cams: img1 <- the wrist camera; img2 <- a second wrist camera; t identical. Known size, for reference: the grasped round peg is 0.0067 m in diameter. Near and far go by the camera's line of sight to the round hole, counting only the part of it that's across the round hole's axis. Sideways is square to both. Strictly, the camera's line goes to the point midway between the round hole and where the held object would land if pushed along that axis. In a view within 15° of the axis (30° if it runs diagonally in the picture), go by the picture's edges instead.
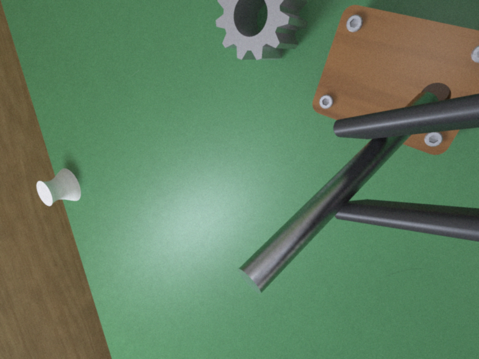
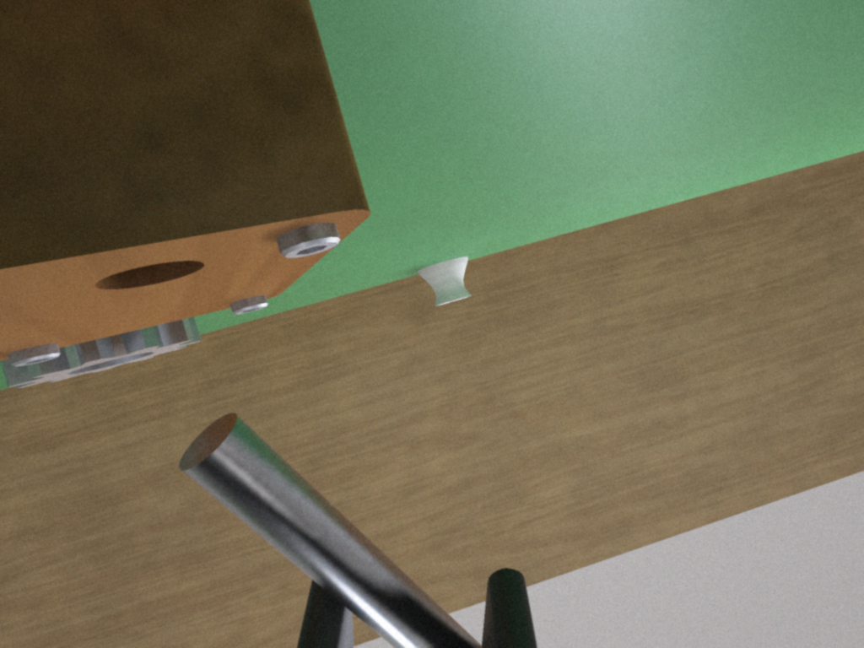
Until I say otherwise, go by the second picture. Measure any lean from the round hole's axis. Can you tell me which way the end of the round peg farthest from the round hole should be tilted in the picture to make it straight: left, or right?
Left
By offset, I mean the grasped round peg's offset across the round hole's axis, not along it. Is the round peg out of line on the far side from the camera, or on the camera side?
On the far side from the camera, 2 mm.
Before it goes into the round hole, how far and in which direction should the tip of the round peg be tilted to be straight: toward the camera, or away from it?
15° away from the camera
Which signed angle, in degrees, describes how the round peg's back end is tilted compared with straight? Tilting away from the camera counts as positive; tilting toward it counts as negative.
+15°
